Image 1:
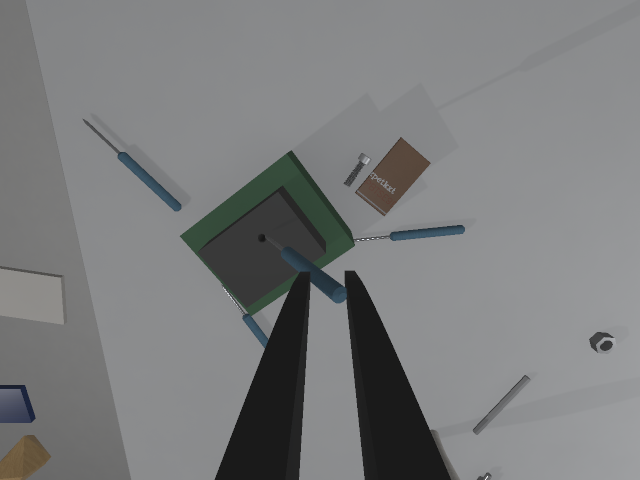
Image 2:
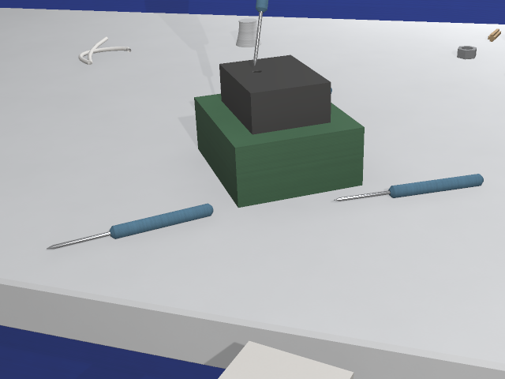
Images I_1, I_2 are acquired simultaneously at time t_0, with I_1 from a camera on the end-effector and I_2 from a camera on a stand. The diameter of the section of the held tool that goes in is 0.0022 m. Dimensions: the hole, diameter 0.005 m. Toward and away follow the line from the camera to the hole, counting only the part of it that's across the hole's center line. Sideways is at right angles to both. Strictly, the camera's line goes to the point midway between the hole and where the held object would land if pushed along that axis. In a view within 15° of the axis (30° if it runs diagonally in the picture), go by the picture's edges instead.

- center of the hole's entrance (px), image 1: (261, 238)
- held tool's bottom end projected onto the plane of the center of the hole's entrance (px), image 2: (254, 69)
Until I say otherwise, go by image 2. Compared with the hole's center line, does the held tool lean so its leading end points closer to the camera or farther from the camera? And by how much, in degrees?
27 degrees closer
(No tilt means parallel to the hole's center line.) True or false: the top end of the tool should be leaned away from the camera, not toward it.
False
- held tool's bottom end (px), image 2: (254, 65)
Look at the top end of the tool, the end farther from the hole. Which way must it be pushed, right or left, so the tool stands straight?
Left
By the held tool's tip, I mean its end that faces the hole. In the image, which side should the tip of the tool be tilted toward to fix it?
Right
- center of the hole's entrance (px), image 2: (257, 71)
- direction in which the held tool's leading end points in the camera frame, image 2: [-0.12, 0.99, -0.02]
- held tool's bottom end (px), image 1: (265, 235)
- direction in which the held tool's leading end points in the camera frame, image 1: [-0.46, -0.27, 0.84]
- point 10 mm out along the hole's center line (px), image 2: (256, 55)
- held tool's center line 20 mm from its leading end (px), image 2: (258, 33)
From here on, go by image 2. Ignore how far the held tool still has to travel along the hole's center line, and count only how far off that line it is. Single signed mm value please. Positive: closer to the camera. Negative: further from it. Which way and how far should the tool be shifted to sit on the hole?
3.3
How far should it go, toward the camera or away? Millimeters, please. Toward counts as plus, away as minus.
+3.3 mm
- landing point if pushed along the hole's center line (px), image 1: (265, 234)
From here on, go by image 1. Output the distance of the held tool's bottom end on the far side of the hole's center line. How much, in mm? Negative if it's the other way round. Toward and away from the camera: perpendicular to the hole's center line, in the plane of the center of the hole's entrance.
-3.5
